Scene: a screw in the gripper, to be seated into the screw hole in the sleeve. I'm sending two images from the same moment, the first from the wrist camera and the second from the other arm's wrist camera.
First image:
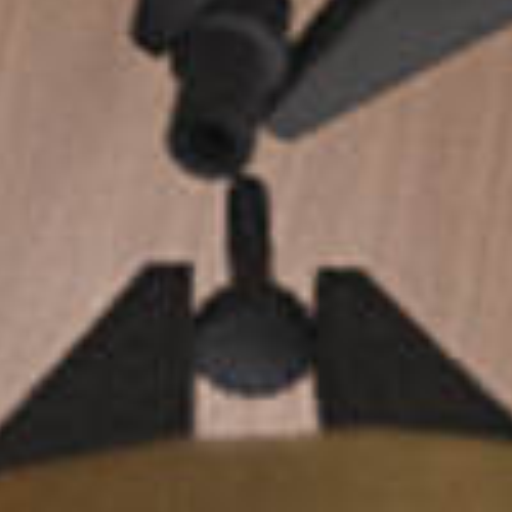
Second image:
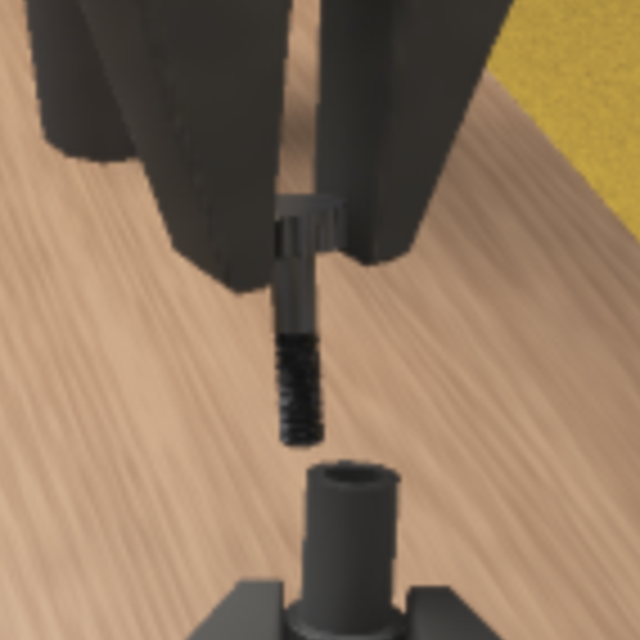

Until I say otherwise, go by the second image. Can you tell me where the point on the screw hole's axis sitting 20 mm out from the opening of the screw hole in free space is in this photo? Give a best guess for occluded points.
(365, 246)
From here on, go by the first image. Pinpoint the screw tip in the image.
(247, 191)
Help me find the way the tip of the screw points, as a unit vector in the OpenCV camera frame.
[0.02, -0.49, 0.87]
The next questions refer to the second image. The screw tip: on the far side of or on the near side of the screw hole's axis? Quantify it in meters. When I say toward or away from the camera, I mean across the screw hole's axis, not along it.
0.000 m
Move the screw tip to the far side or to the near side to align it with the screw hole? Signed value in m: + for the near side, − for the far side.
0.000
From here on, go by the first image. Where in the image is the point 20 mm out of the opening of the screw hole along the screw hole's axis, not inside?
(181, 292)
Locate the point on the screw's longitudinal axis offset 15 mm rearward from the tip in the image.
(252, 305)
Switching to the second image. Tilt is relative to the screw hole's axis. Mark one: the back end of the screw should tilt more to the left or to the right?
right
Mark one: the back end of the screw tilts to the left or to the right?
left
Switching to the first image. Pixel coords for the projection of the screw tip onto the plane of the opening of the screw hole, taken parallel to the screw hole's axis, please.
(250, 171)
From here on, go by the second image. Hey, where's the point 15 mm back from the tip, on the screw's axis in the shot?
(292, 271)
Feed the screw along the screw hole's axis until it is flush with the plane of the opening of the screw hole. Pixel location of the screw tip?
(301, 471)
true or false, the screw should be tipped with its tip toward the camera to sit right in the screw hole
true
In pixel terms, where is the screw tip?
(302, 440)
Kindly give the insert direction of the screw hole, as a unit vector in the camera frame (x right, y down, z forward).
[-0.04, 0.98, 0.20]
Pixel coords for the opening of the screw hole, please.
(353, 474)
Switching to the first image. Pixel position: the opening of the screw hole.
(210, 144)
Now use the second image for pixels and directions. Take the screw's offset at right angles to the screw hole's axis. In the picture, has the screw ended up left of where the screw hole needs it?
Yes
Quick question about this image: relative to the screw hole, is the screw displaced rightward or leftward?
It's displaced leftward.
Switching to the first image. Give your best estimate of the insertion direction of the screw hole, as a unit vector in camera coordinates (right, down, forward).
[0.14, -0.48, 0.86]
